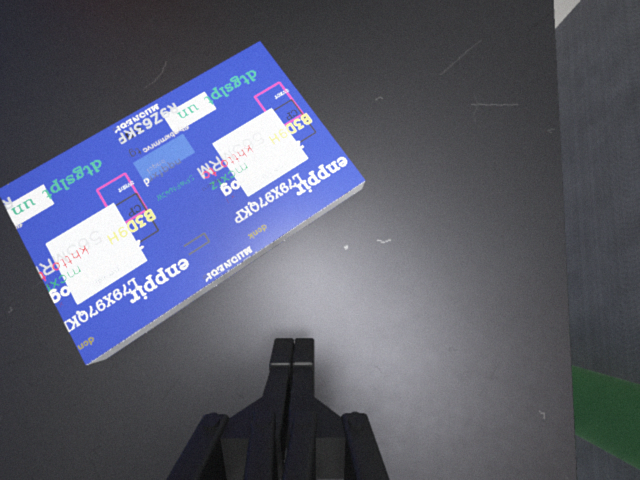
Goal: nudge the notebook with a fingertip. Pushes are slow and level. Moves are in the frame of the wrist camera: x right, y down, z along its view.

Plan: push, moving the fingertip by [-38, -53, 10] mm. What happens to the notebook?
It slides along with almost no turn.
